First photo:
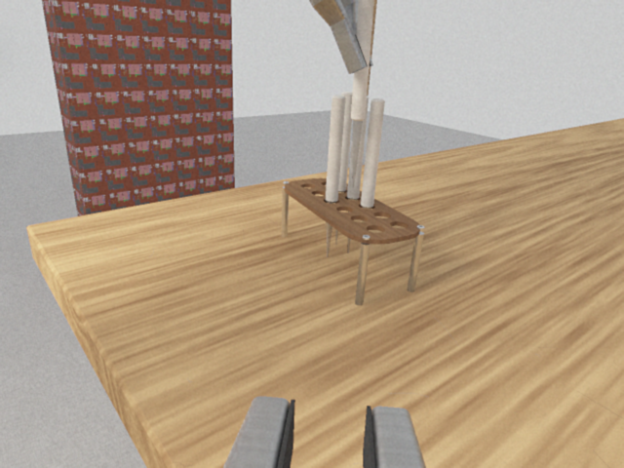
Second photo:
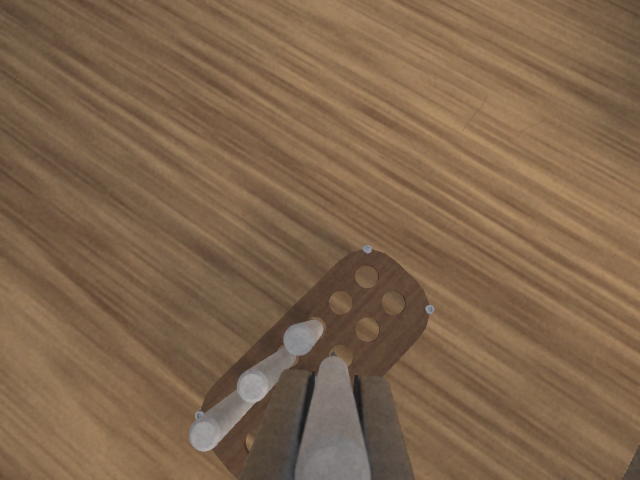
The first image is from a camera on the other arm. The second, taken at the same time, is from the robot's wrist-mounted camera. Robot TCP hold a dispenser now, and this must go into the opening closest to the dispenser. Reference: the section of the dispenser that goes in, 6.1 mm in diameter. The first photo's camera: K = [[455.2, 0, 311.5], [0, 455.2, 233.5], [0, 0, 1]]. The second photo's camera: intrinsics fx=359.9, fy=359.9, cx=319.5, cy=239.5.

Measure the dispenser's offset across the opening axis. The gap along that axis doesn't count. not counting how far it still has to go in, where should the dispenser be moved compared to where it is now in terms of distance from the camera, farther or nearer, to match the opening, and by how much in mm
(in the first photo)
nearer, 2.5 mm
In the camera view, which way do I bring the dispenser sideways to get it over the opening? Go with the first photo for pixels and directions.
To the left
